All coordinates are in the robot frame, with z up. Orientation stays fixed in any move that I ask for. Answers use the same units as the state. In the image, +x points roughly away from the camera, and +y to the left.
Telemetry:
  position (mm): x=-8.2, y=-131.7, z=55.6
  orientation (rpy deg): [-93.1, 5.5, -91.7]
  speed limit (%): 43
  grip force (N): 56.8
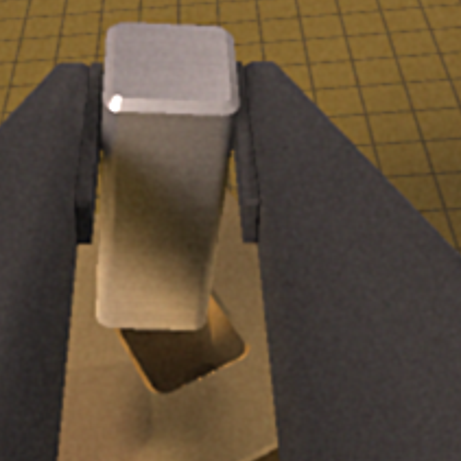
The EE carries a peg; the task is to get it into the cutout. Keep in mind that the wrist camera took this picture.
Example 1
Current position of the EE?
x=-8.2, y=-131.7, z=55.6
